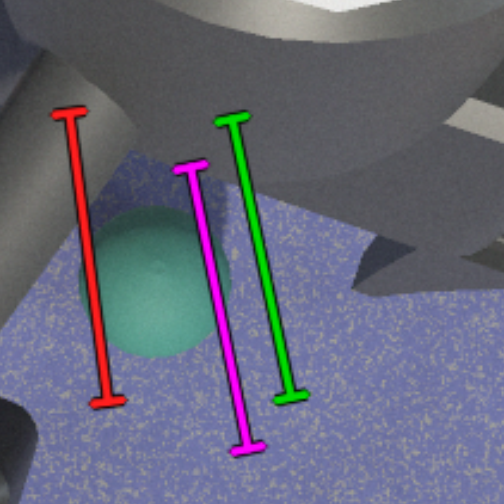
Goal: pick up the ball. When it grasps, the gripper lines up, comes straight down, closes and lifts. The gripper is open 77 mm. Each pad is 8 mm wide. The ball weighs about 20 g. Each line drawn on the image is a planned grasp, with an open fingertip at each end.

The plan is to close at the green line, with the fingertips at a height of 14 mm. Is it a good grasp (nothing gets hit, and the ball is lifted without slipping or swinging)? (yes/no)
no
